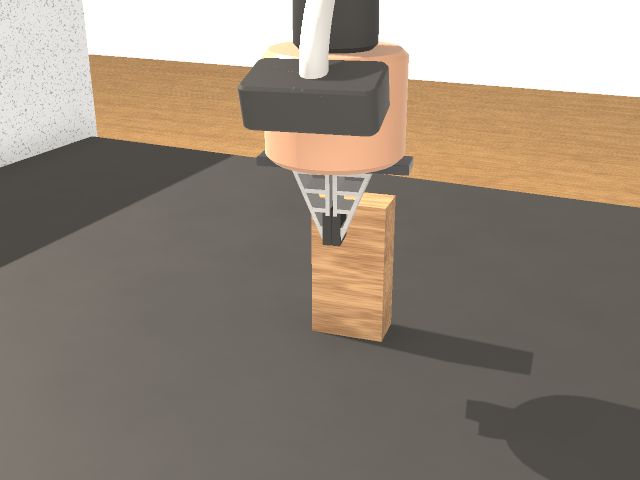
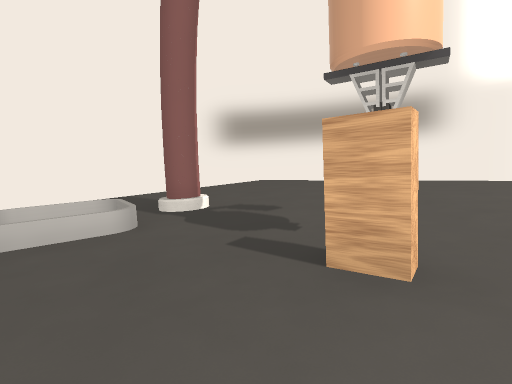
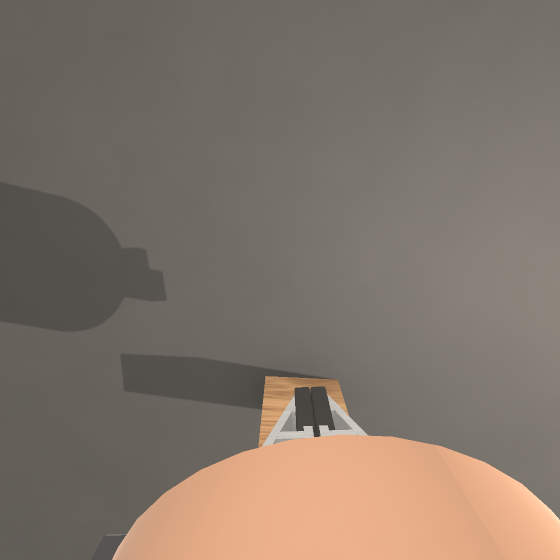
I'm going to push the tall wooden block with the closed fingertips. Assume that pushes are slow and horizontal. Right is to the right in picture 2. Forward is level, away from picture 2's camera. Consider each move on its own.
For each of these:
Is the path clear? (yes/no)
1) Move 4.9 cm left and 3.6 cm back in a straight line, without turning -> no
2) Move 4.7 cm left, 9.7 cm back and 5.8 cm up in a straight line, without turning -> yes
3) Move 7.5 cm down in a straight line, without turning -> yes
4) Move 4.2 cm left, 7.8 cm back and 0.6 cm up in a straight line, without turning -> no
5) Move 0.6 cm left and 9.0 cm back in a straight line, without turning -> no
